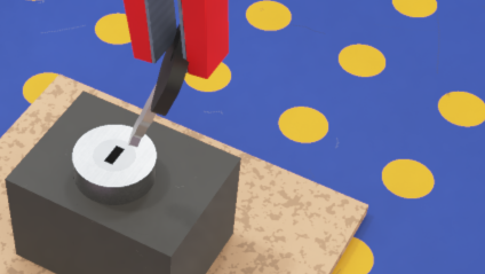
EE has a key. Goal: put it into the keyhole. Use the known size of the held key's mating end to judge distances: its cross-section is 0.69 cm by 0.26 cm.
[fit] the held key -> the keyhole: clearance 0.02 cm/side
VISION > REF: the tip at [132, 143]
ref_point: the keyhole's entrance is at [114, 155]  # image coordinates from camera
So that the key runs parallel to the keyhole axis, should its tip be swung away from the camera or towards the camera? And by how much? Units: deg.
Towards, 16°

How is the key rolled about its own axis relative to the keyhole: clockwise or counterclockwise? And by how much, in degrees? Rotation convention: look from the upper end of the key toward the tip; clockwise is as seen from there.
Counterclockwise, 20°

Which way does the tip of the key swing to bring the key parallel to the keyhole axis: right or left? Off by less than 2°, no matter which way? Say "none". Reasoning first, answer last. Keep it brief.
Tip at [132, 143]
50 mm back along its center line: [181, 52]
If it were straight, that would be at [131, 5]
The difference has a component of 48.9 px right
At about 4.07 px/mm, that's 48.9 / 4.07 = 12.0 mm
Its upper end leans asin(12.0 / 50) = 14° that way, so its tip points left
Answer: Right

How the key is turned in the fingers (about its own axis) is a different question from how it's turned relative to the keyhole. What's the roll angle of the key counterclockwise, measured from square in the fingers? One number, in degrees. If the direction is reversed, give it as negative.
18

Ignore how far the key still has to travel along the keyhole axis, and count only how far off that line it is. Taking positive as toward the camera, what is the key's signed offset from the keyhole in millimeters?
+7.1 mm

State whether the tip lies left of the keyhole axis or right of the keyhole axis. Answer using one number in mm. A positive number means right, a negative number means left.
5.4
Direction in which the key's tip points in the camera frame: [-0.27, 0.39, 0.88]

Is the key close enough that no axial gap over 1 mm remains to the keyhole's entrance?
No
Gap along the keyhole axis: 12.8 mm
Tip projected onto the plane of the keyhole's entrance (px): [133, 172]
